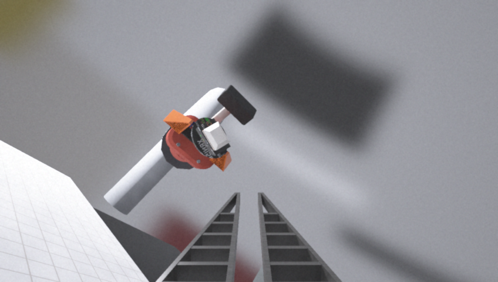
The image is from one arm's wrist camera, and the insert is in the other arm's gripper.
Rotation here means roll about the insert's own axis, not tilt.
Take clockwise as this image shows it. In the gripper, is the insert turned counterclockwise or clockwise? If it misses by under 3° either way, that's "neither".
clockwise
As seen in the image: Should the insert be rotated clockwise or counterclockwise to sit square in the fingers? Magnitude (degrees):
counterclockwise, 18°
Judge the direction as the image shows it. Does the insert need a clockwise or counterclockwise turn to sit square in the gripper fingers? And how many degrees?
counterclockwise, 18°
